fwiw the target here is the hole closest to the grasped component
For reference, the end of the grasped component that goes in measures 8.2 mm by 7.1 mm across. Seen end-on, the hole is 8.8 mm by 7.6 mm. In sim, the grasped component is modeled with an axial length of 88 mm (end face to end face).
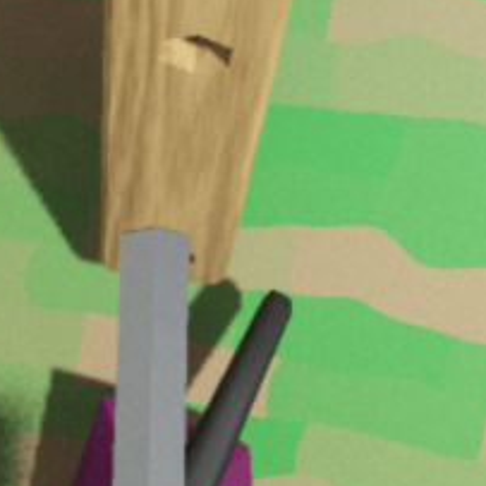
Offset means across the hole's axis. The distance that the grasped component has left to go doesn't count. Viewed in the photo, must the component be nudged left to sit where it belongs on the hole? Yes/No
No
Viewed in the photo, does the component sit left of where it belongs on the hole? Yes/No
Yes
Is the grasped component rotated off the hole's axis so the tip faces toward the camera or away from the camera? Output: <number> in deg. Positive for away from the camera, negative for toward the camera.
1.1
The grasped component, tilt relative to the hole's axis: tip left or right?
left
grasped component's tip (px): (154,238)
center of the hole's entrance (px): (196,54)
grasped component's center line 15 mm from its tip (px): (151,373)
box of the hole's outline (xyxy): [160, 35, 232, 72]
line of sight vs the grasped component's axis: 67.5 degrees
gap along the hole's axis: 2.2 cm
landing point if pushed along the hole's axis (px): (179,53)
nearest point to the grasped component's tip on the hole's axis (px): (172,239)
